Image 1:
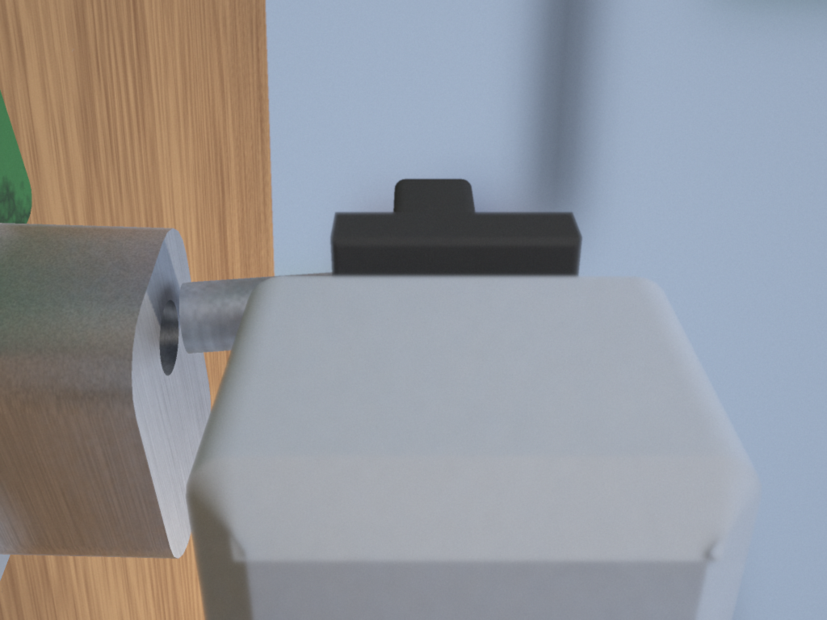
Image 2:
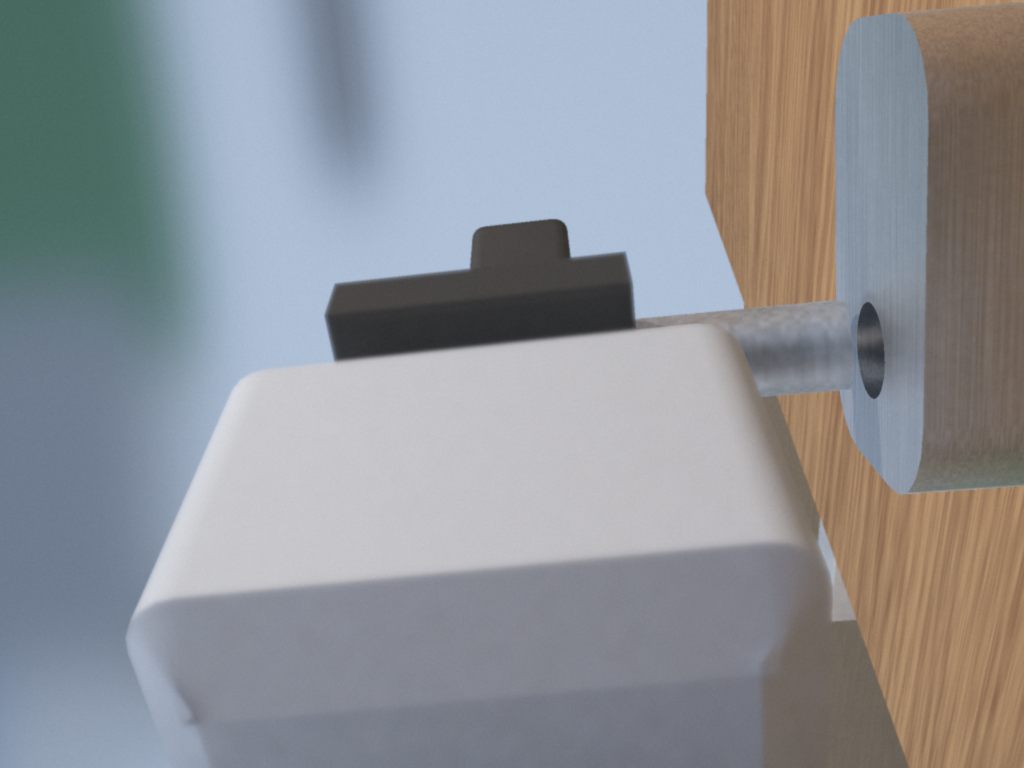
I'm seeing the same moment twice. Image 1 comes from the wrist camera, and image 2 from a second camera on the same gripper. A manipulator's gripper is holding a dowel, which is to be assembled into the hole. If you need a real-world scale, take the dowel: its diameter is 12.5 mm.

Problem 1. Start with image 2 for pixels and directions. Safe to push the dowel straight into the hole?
Not yet. Tilt the dowel's back end 6.4° closer to the camera, pivoting on its leading end. Move the dowel 1.0 mm down in the image and 4.7 mm closer to the camera. Then slide it straight in.
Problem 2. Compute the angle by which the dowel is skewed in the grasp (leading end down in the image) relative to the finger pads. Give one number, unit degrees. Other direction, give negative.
-1.8
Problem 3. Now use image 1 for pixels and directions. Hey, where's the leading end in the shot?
[186, 318]
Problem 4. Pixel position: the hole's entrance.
[169, 337]
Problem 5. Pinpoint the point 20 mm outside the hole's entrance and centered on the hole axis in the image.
[286, 341]
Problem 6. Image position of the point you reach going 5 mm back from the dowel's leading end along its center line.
[215, 316]
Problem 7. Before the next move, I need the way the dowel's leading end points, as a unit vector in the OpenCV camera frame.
[-1.00, 0.07, -0.07]
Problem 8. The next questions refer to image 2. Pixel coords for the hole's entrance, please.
[870, 350]
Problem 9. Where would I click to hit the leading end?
[845, 344]
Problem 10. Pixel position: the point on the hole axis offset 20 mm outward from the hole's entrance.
[719, 361]
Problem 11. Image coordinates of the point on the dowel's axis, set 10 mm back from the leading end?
[771, 351]
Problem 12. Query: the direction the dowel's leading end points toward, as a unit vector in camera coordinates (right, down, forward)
[0.98, -0.08, -0.15]
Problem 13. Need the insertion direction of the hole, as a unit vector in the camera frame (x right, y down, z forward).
[1.00, -0.07, -0.04]
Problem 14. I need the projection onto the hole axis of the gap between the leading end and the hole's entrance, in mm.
2.0 mm
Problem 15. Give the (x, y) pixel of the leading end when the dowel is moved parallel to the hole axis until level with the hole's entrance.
[860, 343]
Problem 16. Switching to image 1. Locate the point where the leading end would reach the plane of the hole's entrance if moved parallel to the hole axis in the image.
[174, 317]
